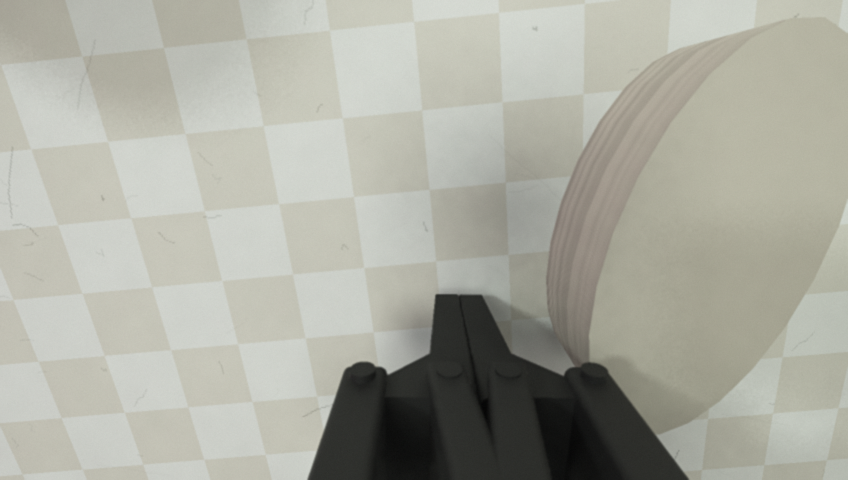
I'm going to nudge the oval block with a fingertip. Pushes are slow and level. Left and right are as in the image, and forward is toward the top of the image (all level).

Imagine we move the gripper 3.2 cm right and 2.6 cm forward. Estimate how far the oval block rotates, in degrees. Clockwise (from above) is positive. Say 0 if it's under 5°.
0
